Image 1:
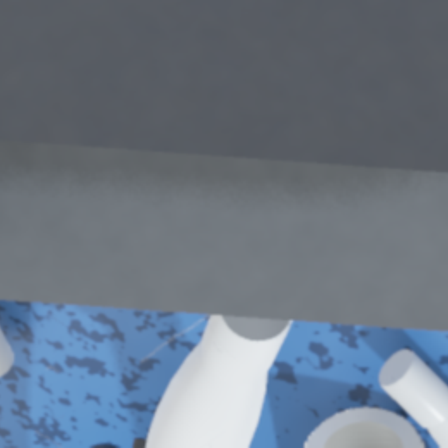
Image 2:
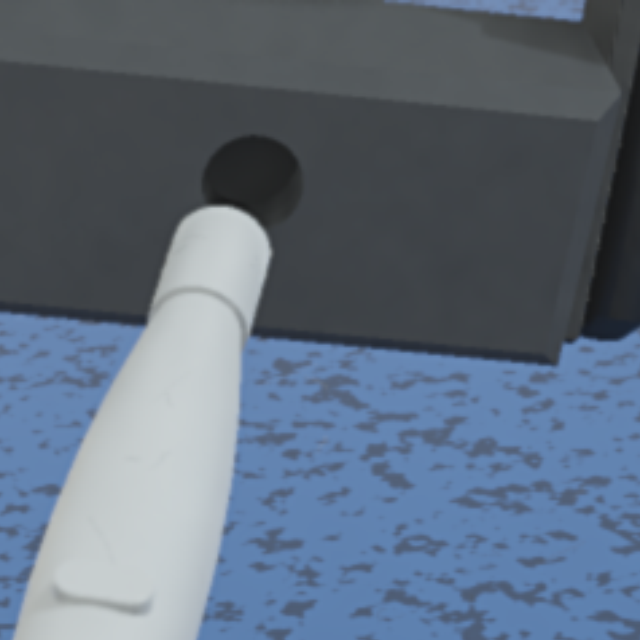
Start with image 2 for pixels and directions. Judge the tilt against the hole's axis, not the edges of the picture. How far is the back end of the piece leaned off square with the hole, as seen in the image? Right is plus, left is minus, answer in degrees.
-12°
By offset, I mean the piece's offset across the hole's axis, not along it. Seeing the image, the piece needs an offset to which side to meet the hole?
The right
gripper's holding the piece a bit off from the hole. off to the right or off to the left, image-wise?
to the left
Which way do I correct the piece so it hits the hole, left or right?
right
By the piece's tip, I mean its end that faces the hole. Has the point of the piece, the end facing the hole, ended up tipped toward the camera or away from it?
Toward the camera
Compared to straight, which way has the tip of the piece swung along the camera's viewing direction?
Toward the camera
